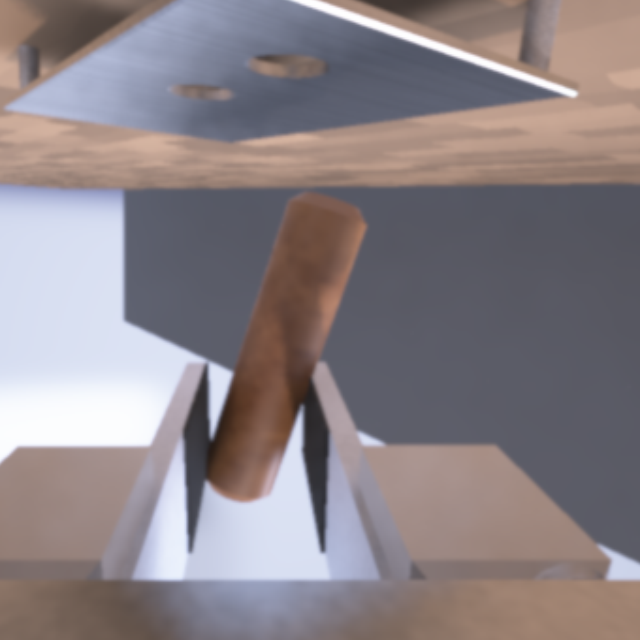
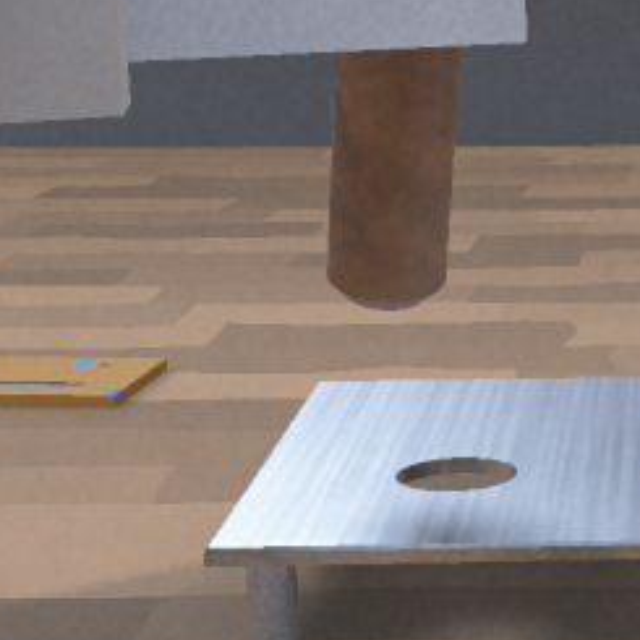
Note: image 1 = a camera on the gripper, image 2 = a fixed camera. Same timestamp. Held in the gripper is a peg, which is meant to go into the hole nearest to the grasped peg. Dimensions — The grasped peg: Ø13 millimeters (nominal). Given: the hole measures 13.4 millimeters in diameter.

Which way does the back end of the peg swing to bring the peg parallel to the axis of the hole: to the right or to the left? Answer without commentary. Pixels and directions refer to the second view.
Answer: Left
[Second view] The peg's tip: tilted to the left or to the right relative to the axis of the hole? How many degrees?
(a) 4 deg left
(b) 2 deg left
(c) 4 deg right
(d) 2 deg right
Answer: a
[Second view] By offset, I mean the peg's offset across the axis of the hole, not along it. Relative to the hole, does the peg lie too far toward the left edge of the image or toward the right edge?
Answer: It lies too far toward the left edge.
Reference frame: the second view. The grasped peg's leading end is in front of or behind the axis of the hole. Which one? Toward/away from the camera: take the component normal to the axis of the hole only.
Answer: Behind
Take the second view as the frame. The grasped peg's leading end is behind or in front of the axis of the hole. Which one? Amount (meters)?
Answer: 0.0055 m behind
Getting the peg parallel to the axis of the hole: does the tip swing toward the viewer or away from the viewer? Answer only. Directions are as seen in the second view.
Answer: Toward
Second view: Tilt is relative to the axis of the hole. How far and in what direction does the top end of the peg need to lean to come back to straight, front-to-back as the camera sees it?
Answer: 14° away from the camera
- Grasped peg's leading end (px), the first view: [331, 201]
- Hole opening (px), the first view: [288, 66]
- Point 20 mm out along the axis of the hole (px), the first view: [279, 201]
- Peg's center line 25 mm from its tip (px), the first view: [281, 348]
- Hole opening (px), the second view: [456, 474]
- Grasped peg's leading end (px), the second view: [386, 292]
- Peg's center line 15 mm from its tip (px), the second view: [392, 167]
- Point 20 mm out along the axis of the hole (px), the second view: [451, 297]
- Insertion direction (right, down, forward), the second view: [0.00, 0.99, 0.16]
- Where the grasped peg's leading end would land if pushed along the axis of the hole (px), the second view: [391, 463]
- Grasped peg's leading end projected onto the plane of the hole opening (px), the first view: [344, 63]
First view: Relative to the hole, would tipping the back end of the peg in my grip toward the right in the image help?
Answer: Yes
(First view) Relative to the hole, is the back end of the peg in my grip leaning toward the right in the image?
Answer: No
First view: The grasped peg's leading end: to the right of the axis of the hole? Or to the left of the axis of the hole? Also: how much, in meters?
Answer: 0.0085 m right
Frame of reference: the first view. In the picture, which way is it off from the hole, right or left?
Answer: right
